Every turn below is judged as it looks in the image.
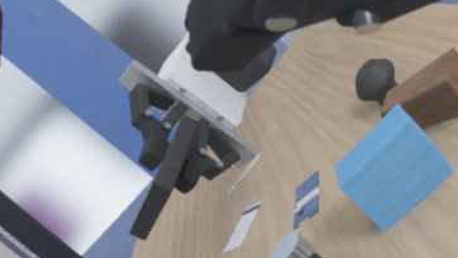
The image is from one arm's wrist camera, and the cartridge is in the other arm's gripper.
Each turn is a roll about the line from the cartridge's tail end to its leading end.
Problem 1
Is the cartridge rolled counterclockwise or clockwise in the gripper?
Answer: Counterclockwise
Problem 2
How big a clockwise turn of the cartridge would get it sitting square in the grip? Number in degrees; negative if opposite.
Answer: 16
